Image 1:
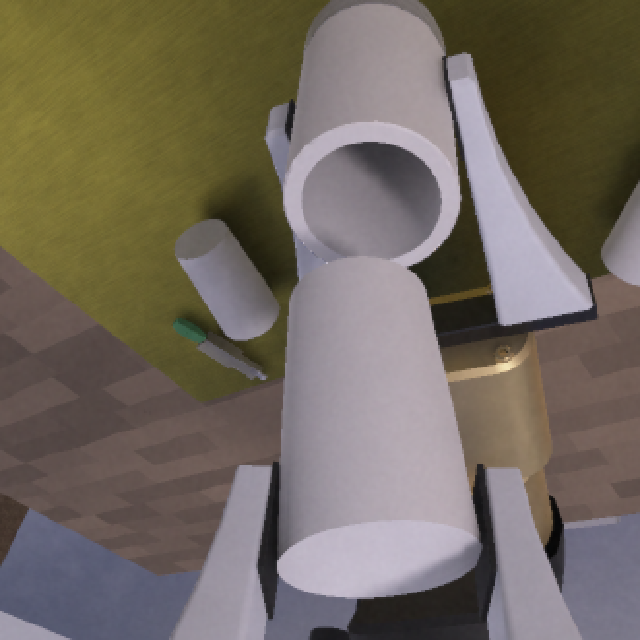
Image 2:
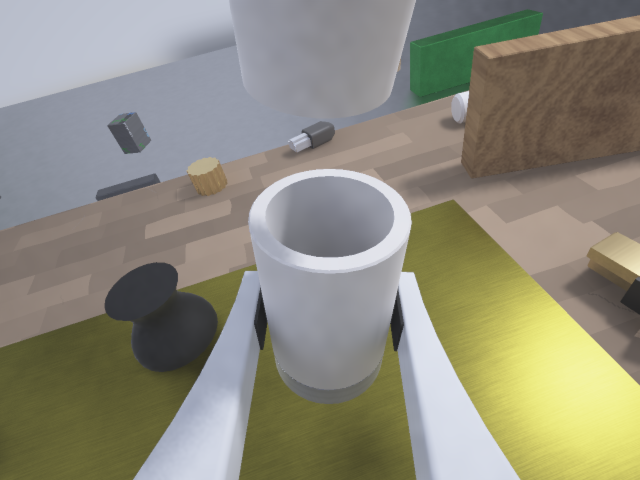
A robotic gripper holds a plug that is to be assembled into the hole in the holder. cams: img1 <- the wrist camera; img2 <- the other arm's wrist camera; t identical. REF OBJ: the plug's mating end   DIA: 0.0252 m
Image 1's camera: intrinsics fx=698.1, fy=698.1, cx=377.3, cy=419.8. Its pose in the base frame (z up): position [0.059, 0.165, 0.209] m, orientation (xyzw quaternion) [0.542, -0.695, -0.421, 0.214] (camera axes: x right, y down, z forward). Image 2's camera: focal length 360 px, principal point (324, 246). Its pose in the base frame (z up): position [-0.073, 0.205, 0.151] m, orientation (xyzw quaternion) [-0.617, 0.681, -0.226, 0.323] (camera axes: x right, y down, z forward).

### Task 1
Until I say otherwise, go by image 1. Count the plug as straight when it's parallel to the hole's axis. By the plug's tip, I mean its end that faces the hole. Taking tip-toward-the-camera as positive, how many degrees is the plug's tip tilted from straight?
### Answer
4 degrees
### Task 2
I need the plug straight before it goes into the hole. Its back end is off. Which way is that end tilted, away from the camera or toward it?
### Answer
Away from the camera.
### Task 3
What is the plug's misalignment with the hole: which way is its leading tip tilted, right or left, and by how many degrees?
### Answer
Left, 5 degrees
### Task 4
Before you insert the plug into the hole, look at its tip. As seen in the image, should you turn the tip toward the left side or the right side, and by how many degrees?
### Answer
The right side, 5 degrees
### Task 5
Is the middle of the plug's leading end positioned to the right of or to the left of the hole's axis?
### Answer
left
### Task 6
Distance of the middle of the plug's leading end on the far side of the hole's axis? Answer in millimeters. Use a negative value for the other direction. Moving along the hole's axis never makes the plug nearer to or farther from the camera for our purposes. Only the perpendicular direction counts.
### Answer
1
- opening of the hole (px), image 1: (371, 206)
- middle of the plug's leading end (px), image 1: (358, 307)
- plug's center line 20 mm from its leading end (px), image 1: (367, 408)
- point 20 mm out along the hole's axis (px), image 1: (369, 279)
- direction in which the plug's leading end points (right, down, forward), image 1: [-0.08, -0.84, 0.54]
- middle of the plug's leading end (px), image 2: (318, 78)
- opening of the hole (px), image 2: (329, 211)
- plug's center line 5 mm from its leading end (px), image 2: (319, 43)
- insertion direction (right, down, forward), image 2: [0.00, 0.72, 0.70]
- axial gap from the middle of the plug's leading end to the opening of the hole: 26 mm
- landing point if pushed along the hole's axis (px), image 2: (320, 212)
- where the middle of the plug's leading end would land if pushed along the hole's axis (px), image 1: (362, 209)
